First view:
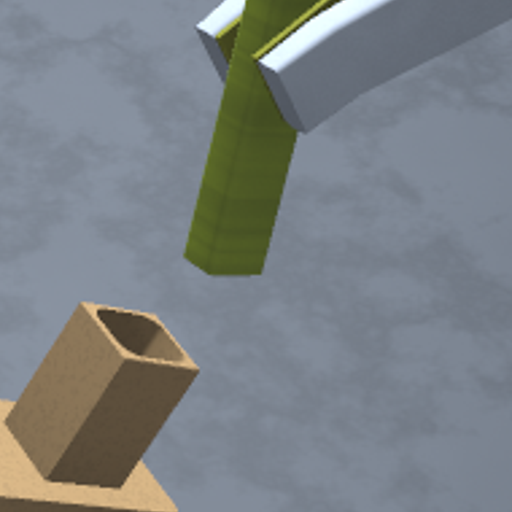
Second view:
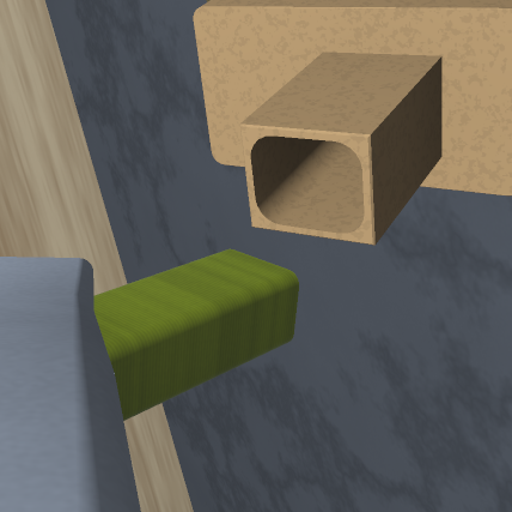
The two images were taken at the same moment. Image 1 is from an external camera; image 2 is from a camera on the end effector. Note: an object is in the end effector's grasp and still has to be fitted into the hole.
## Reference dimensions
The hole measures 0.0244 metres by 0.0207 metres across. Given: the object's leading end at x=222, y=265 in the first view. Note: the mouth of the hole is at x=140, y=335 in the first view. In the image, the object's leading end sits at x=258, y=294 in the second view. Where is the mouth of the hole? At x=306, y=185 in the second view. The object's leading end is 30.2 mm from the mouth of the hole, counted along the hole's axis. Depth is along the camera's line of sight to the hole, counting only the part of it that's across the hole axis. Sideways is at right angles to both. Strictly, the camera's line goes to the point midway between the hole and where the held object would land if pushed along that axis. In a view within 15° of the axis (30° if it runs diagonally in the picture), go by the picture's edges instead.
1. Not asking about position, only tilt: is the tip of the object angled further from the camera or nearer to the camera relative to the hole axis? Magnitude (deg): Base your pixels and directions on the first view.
1° nearer
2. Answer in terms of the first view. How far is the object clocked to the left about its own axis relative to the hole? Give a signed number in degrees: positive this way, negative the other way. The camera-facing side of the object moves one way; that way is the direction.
4
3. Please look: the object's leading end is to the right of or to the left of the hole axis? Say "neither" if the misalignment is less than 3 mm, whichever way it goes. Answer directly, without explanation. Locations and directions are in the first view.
Right
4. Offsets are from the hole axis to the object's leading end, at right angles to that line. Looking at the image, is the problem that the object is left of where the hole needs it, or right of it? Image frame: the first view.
It's right of it.
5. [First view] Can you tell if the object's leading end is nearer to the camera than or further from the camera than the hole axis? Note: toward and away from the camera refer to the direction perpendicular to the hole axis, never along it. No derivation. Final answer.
Nearer
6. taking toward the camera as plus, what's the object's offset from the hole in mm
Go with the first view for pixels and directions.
+2.2 mm
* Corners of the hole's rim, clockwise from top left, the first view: x=89, y=305, x=153, y=317, x=192, y=364, x=127, y=354
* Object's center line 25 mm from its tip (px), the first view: x=244, y=176
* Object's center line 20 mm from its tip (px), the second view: x=184, y=324
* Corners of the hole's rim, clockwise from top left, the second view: x=247, y=133, x=360, y=143, x=365, y=237, x=258, y=221
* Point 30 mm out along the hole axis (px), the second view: x=238, y=257
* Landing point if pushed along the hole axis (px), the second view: x=323, y=218
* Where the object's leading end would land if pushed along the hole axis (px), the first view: x=163, y=354
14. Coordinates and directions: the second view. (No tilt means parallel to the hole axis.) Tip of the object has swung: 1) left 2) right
2
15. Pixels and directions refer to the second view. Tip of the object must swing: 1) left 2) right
1
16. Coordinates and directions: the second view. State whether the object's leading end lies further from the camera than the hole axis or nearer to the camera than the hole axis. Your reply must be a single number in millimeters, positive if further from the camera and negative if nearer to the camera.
3.5
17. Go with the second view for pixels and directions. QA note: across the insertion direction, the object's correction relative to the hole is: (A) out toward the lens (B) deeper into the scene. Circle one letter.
A
